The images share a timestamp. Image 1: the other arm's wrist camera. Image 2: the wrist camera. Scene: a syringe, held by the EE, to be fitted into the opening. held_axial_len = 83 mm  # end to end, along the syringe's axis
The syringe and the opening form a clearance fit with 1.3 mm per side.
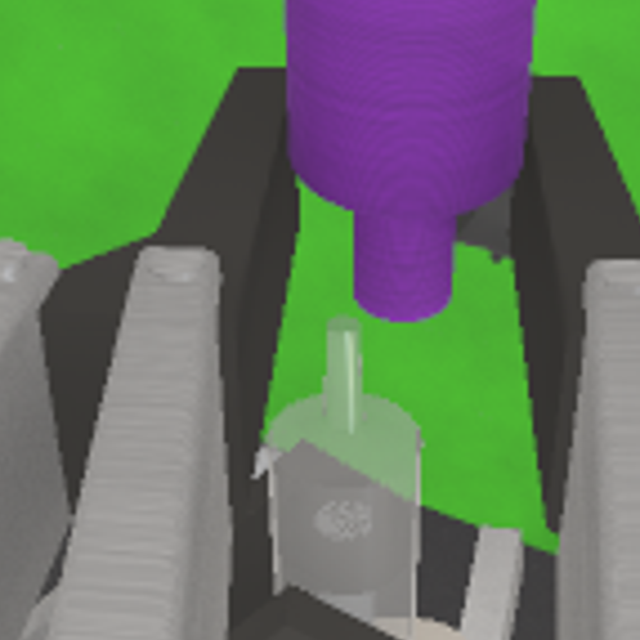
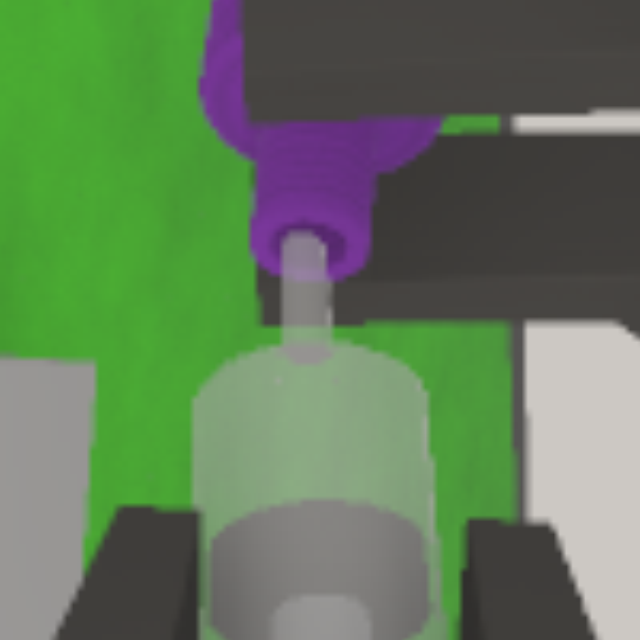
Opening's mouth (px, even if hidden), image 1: (402, 290)
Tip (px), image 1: (343, 324)
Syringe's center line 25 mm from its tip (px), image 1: (344, 474)
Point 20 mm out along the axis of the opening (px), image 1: (399, 406)
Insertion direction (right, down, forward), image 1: [0.02, -0.85, -0.52]
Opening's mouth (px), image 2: (308, 246)
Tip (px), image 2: (302, 247)
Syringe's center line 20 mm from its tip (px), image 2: (310, 421)
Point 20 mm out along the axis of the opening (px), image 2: (292, 410)
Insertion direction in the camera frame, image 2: [0.07, -0.90, 0.43]
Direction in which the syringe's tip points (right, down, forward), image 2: [-0.04, -0.90, 0.43]
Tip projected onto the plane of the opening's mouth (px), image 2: (307, 200)
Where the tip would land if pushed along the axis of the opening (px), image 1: (343, 288)

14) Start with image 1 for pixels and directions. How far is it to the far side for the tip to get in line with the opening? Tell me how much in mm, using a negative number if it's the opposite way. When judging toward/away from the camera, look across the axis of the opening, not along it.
0

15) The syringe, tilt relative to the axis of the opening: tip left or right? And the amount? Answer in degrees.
0°

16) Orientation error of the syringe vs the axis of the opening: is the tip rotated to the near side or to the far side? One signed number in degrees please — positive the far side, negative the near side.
6

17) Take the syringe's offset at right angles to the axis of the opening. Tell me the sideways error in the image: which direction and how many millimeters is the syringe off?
Left, 7 mm

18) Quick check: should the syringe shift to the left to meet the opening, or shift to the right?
It should shift to the right.
